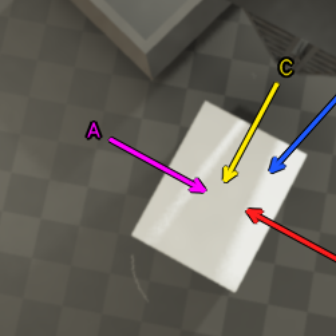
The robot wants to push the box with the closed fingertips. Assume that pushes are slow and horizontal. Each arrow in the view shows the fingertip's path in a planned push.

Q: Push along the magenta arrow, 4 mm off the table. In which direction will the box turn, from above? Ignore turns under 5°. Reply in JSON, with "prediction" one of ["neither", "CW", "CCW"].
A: {"prediction": "neither"}
